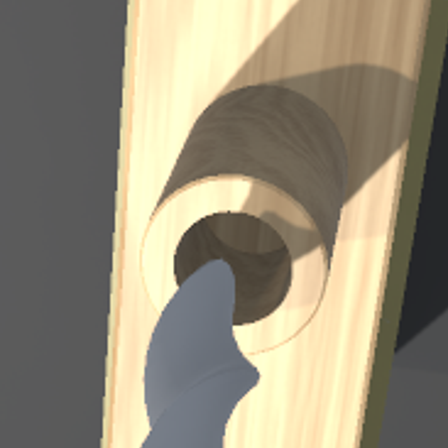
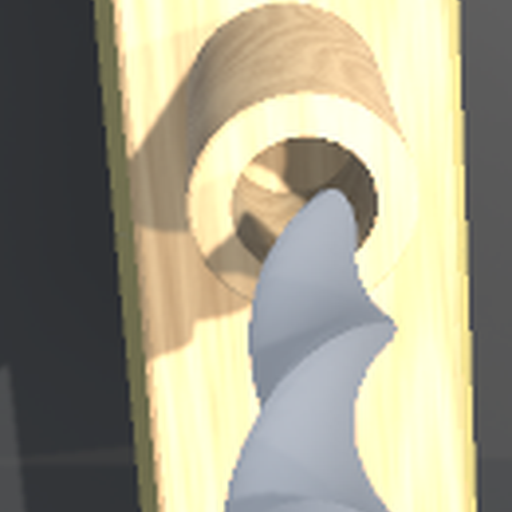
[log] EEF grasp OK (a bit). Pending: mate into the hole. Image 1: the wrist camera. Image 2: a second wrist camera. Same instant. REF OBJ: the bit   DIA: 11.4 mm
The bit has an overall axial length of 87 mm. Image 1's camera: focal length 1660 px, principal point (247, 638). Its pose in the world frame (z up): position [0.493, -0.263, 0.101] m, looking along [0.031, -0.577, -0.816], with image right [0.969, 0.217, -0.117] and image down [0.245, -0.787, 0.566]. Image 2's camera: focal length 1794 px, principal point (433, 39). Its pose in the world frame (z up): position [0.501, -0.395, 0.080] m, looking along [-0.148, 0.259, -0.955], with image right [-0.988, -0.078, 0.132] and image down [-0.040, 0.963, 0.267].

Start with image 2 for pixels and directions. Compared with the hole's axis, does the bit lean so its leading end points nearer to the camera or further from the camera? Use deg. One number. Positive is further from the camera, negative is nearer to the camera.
-0.5
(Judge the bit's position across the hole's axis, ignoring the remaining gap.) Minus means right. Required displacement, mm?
1.1 mm
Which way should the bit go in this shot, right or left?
It should go left.
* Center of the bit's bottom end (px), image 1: (209, 309)
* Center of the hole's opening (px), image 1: (232, 269)
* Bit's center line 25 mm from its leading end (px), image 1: (198, 415)
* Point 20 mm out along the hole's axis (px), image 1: (208, 345)
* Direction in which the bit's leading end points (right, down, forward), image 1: [0.02, -0.56, 0.83]
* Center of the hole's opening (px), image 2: (305, 206)
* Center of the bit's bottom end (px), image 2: (326, 250)
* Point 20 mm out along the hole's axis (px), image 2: (320, 295)
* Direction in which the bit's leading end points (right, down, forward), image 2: [-0.04, -0.29, 0.96]
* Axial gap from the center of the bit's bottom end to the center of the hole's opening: 11.1 mm
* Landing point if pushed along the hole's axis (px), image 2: (317, 204)
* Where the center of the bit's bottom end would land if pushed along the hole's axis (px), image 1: (222, 268)
